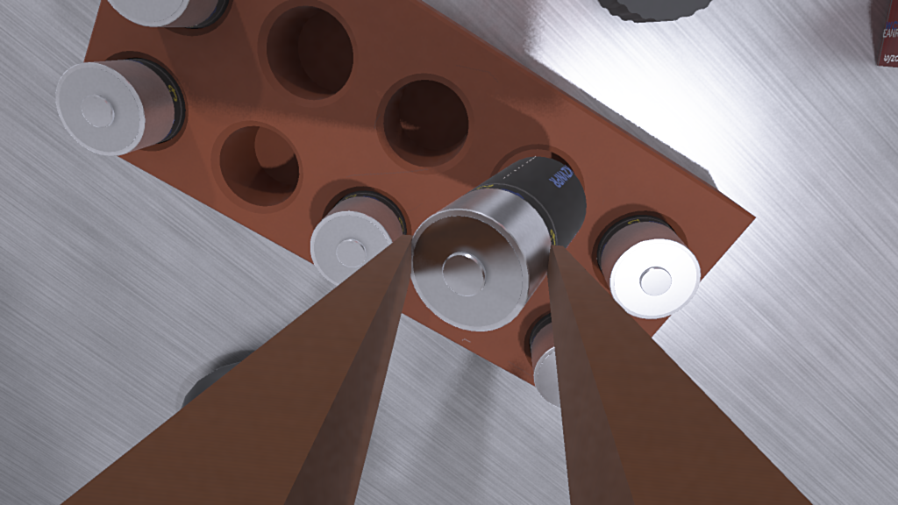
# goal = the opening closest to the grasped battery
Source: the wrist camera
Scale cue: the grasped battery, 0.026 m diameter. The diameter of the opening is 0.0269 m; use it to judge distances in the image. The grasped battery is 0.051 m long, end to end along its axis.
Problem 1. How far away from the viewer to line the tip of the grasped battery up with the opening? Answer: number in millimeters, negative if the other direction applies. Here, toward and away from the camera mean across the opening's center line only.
4
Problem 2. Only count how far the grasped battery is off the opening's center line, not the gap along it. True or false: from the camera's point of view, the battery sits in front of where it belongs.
True
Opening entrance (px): (535, 192)
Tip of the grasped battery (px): (538, 203)
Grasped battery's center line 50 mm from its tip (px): (465, 273)
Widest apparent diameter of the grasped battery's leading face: 95 px
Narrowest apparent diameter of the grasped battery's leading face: 89 px
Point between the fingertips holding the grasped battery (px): (481, 253)
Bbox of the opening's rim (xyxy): [493, 150, 578, 232]
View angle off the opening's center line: 16°
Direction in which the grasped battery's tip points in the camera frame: [0.42, -0.35, 0.84]
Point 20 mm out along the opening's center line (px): (539, 211)
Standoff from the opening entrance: 26 mm
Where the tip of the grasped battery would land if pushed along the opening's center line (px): (533, 179)
